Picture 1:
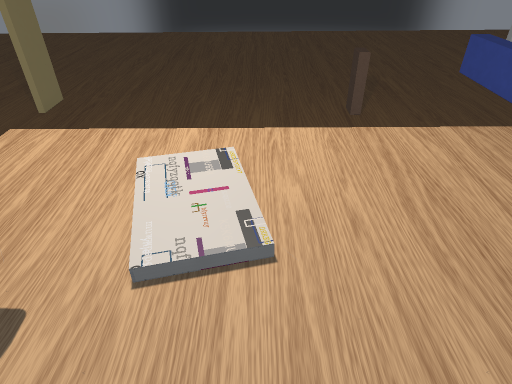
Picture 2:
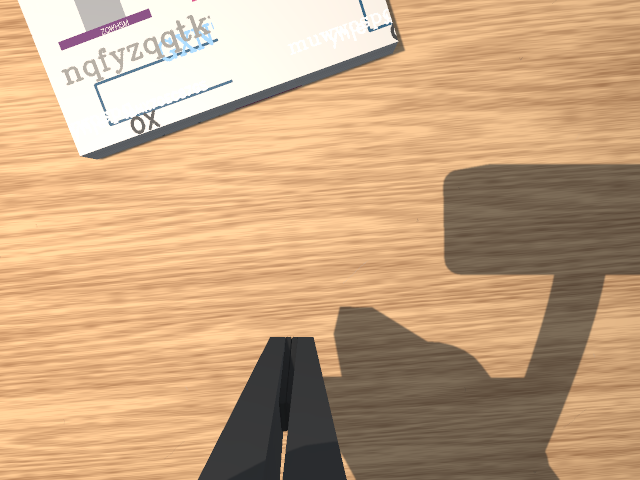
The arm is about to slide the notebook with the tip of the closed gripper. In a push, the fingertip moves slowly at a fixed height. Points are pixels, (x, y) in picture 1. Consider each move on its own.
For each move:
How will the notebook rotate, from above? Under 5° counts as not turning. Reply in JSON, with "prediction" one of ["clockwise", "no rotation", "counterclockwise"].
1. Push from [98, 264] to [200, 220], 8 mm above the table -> {"prediction": "counterclockwise"}
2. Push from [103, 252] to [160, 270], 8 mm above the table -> {"prediction": "counterclockwise"}
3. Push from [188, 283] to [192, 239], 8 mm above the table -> {"prediction": "no rotation"}
